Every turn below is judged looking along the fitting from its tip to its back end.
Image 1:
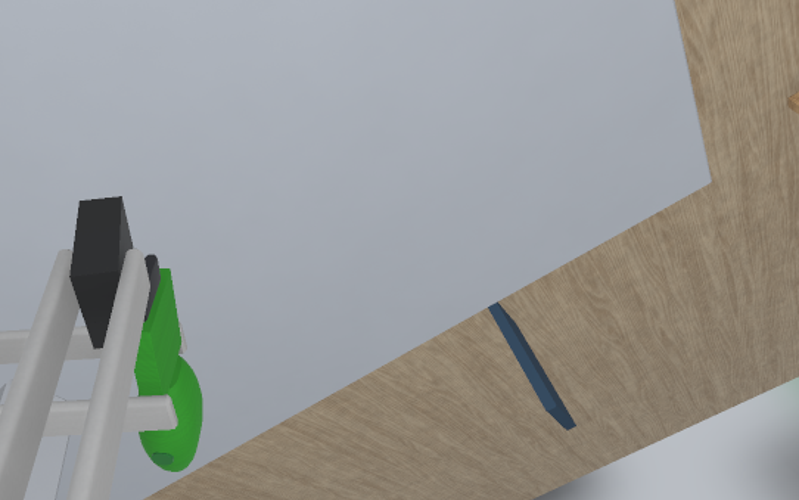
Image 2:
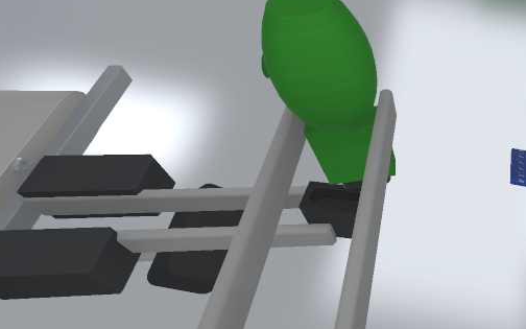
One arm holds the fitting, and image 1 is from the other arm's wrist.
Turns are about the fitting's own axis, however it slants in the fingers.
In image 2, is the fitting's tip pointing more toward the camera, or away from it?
Away
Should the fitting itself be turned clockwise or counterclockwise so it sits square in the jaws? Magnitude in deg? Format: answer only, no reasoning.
6° counterclockwise
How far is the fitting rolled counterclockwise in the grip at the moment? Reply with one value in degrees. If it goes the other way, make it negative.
-6
